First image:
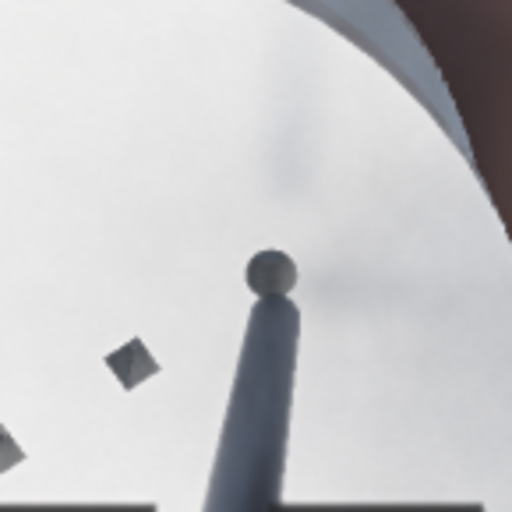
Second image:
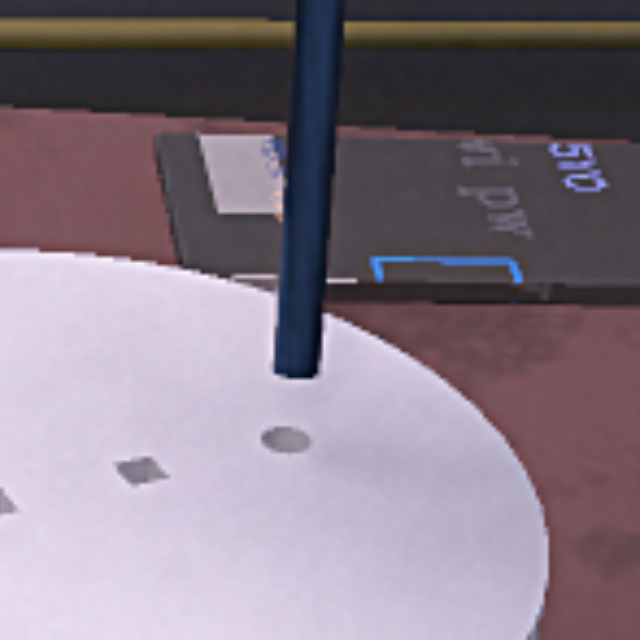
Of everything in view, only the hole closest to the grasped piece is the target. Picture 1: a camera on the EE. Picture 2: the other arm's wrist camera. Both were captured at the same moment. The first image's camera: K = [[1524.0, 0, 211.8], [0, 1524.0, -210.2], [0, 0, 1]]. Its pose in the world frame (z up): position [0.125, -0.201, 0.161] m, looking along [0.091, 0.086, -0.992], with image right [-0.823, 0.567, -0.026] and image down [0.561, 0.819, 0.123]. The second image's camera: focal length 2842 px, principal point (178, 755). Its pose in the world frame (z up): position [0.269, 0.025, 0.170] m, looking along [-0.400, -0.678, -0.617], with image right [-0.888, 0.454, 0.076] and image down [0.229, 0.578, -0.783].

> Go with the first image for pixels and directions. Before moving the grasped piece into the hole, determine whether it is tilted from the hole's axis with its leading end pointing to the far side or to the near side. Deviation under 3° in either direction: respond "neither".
far side
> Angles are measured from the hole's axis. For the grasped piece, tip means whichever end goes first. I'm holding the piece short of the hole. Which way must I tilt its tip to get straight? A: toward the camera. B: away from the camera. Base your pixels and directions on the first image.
A
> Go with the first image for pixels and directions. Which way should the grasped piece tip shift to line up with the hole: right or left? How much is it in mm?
0 mm
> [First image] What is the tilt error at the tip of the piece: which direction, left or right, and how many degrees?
Right, 3°
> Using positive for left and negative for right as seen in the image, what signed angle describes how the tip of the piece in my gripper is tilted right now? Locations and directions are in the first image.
-3°
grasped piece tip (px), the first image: (274, 319)
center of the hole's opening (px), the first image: (271, 274)
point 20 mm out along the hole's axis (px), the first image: (274, 399)
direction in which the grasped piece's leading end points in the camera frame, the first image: [0.08, 0.10, 0.99]
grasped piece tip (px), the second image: (296, 371)
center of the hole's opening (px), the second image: (286, 440)
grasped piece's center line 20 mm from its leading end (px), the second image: (311, 138)
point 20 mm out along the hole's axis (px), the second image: (310, 234)
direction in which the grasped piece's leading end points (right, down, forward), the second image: [-0.05, 0.91, 0.42]
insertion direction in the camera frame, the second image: [-0.08, 0.78, 0.62]
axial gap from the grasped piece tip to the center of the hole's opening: 7 mm
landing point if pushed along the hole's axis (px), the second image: (288, 443)
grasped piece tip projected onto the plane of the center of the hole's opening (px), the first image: (273, 279)
